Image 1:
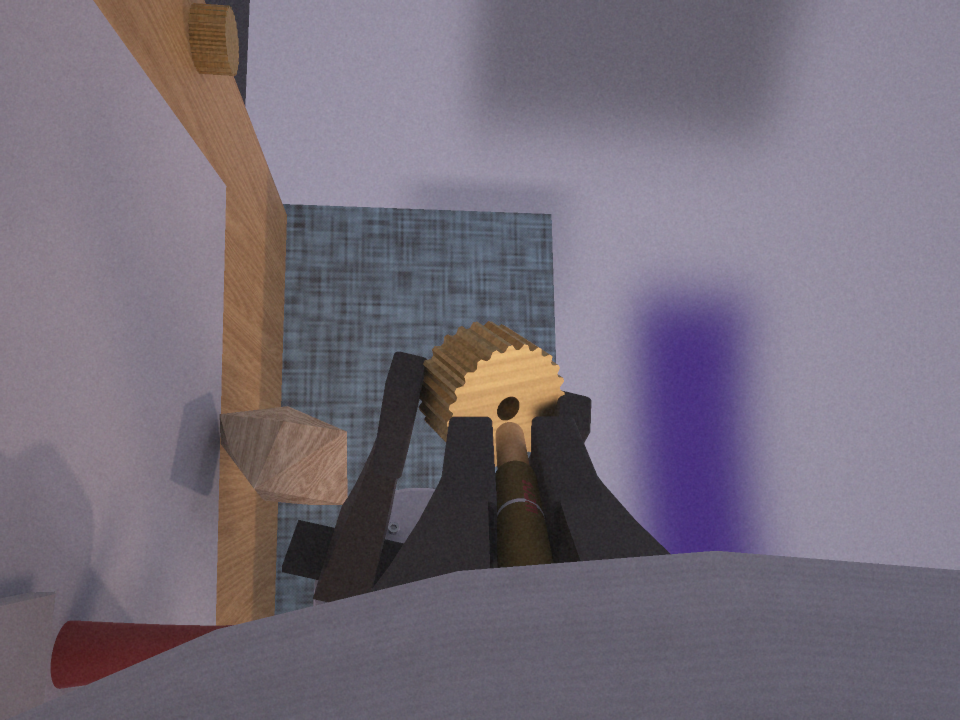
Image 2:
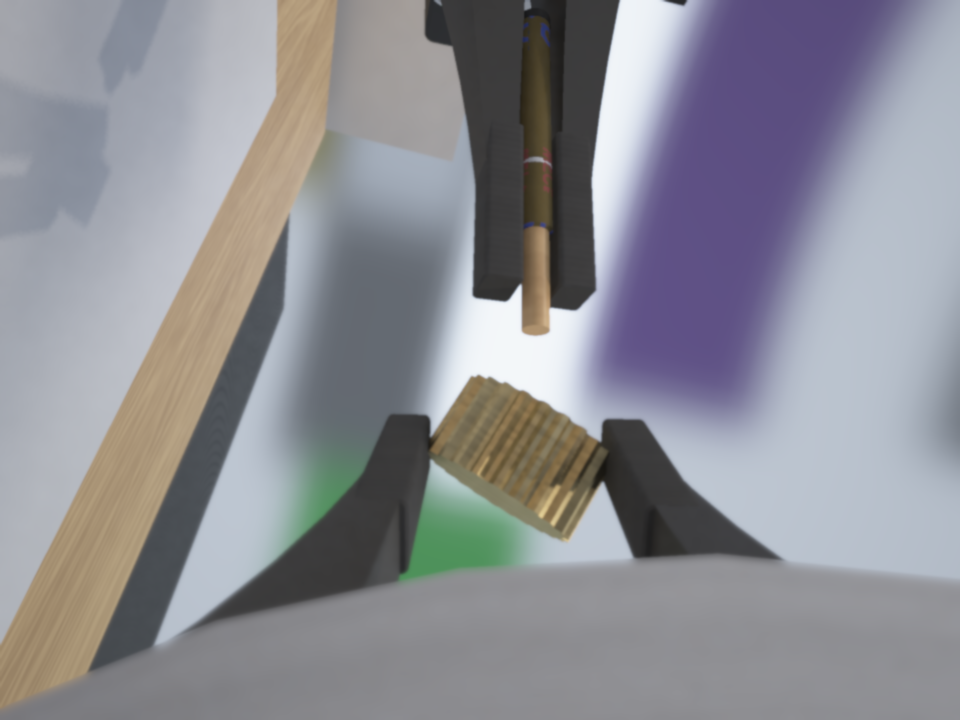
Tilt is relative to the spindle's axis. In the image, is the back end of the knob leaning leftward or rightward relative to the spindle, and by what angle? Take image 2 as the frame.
Leftward, 30.7°
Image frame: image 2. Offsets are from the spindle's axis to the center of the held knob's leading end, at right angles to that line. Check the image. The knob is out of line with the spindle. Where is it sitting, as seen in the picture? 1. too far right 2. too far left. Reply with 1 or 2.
1
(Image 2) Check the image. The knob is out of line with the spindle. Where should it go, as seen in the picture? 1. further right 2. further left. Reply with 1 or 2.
2
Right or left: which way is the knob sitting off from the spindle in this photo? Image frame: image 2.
right
